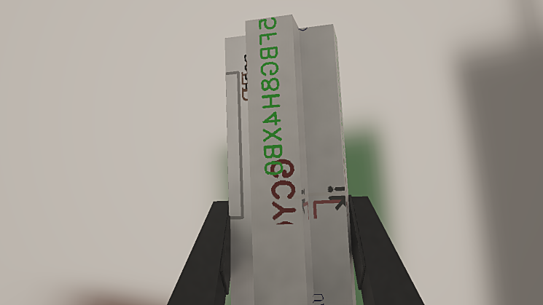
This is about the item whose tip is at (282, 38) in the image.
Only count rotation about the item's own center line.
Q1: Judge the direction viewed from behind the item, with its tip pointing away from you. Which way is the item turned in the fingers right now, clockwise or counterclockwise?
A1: counterclockwise
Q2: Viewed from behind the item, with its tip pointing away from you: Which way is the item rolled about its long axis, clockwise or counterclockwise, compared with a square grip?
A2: counterclockwise
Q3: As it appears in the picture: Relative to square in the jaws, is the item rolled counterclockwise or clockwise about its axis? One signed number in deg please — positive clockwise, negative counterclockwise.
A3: -12
